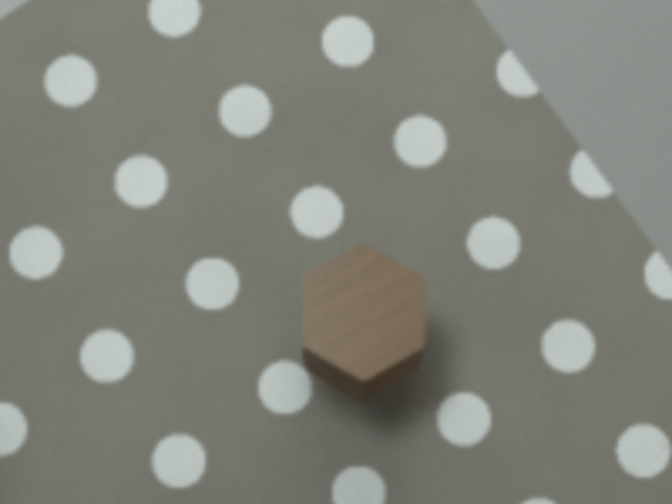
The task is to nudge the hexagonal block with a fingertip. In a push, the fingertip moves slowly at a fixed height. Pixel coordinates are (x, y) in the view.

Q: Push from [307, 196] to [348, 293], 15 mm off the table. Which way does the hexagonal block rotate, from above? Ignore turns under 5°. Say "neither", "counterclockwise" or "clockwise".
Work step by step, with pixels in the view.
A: In the view, it goes mostly down.
The center of mass is at [362, 324].
The push's line passes through the center of mass.
Pushing down, through the center of mass, slides it with almost no turn.
Answer: neither
